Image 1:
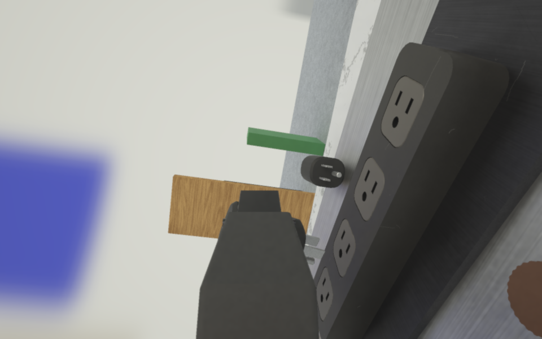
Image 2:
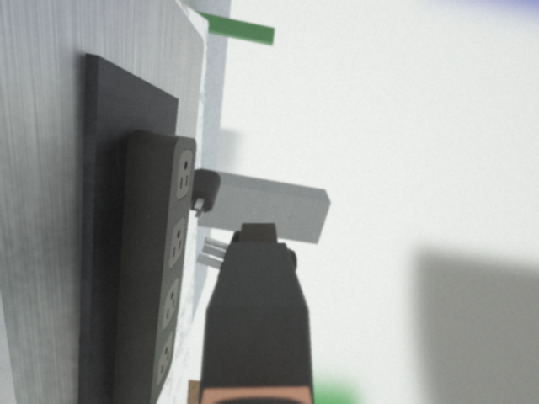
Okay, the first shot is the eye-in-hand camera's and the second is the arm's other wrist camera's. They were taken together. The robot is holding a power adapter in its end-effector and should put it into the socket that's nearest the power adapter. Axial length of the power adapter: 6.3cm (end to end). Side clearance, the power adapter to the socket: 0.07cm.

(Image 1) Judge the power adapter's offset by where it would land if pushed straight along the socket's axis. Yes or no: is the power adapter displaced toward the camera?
Yes
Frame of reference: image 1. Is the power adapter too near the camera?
Yes
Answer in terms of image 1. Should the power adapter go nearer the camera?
No
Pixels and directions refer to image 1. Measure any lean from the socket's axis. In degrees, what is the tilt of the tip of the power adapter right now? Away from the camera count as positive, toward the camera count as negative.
+8.6°
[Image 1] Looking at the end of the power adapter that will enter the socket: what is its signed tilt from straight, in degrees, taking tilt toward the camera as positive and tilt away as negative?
-8.6°
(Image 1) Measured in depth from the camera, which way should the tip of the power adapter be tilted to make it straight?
Toward the camera
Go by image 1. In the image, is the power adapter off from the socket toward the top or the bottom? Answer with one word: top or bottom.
bottom
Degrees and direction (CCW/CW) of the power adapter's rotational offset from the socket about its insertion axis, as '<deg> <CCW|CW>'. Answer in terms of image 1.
8.7 CCW
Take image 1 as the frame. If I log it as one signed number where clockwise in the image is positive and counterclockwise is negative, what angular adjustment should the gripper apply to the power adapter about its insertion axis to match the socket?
8.7°
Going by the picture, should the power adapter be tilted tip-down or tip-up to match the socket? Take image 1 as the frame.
tip-up
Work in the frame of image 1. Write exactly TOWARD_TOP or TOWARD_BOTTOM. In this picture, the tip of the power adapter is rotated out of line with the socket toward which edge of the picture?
TOWARD_BOTTOM
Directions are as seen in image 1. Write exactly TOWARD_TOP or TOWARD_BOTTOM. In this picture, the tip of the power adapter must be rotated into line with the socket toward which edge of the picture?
TOWARD_TOP
